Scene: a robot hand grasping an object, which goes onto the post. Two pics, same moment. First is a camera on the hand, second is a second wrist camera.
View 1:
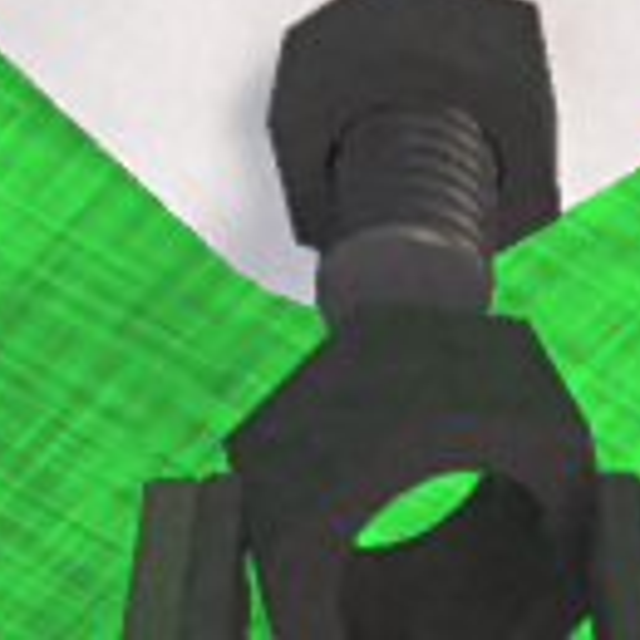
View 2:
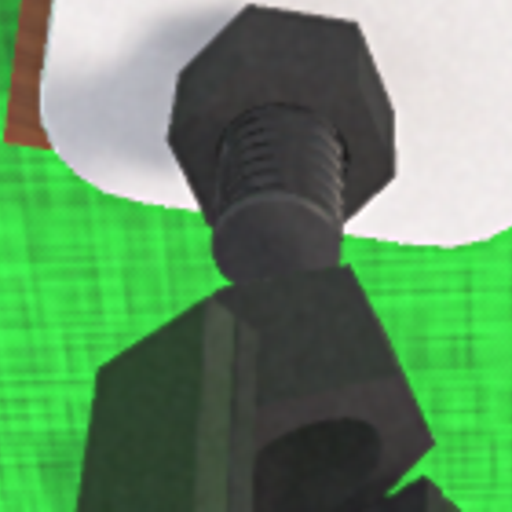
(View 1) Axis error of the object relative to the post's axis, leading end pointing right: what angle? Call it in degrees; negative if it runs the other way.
-20.3
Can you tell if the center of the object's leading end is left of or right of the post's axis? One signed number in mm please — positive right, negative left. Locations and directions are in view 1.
0.3
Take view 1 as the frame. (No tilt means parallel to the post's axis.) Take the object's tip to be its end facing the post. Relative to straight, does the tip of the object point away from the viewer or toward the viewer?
away
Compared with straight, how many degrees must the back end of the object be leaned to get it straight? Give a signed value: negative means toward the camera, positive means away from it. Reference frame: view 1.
+12.1°
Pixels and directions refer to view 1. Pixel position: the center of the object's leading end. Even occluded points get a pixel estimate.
[393, 451]
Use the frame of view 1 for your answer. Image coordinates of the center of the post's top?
[402, 301]
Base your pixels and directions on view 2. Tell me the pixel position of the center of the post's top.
[276, 250]
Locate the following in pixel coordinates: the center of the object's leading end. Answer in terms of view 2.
[261, 356]
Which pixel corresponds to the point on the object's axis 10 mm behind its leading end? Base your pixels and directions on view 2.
[303, 473]
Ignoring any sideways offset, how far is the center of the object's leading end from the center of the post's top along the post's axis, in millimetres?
10.5 mm
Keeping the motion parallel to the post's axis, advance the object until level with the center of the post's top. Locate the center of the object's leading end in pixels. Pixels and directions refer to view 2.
[268, 258]
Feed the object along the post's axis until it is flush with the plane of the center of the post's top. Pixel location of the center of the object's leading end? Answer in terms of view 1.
[405, 313]
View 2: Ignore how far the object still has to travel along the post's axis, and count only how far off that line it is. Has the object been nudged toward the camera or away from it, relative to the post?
Away from it
